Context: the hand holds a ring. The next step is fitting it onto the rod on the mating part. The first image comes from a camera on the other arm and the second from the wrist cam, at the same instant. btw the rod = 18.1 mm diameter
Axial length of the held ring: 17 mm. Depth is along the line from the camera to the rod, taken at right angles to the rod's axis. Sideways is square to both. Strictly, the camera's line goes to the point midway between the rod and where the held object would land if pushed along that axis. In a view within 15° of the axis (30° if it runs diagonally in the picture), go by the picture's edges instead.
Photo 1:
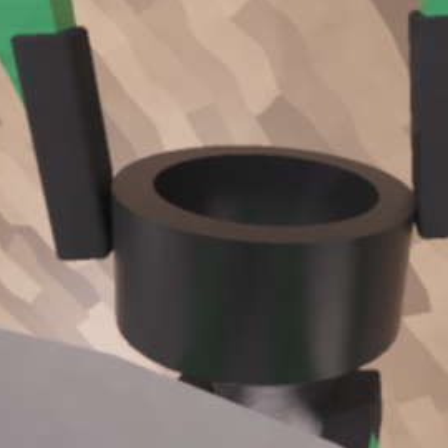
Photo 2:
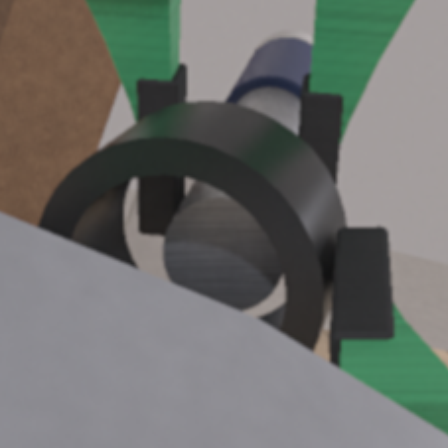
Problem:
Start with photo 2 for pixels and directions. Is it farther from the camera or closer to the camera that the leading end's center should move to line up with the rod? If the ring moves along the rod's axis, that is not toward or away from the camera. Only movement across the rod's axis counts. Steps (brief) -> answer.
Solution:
Photo 2: leading end at (217, 229), rod at (223, 256)
Photo 1: leading end at (262, 309), rod at (269, 316)
Let g be the gap along the axis, d the offset away from photo 2's camera, and s the offset to the right in photo 2
s ≈ -2.3 mm
In photo 2 it looks -3.2 mm out along the axis: 0.44 g + 0.9 d + 0.02 s = -3.2
In photo 1 it looks 1.0 mm out along the axis: 0.89 g + 0.39 d + 0.23 s = 1.0
Solving: g = 4.1 mm, d = -5.5 mm
Final answer: Farther
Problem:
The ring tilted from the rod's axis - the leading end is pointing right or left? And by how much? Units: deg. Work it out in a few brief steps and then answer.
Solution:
Leading end at (217, 229)
10 mm back along its center line: (193, 259)
If it were straight, that would be at (204, 259)
The difference has a component of 10.4 px left
At about 7.77 px/mm, that's 10.4 / 7.77 = 1.3 mm
Its back end leans asin(1.3 / 10) = 7° that way, so its leading end points right
Final answer: Right, 7°
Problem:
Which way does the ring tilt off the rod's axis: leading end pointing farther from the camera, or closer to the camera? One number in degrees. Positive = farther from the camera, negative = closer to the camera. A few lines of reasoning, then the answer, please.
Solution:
Leading end at (217, 229)
10 mm back along its center line: (193, 259)
If it were straight, that would be at (204, 259)
The difference has a component of 3.7 px farther from the camera
At about 7.15 px/mm, that's 3.7 / 7.15 = 0.5 mm
Its back end leans asin(0.5 / 10) = 3° that way, so its leading end points closer to the camera
Final answer: -3
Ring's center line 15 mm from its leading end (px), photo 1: (268, 204)
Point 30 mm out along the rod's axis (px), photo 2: (182, 369)
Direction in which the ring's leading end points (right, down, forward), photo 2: [0.22, -0.20, 0.95]
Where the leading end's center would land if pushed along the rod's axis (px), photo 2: (221, 217)
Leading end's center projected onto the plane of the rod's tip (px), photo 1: (265, 337)
